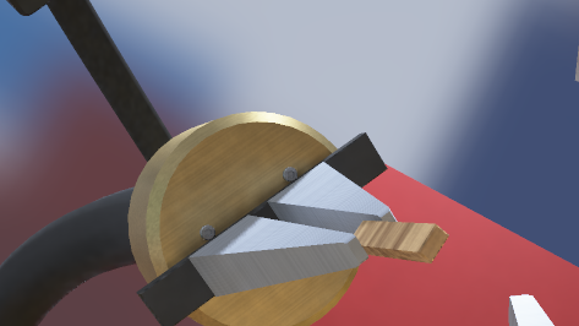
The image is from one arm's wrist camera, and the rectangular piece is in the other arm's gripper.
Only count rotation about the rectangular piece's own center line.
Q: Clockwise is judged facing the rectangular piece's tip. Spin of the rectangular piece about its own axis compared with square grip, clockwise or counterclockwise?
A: counterclockwise
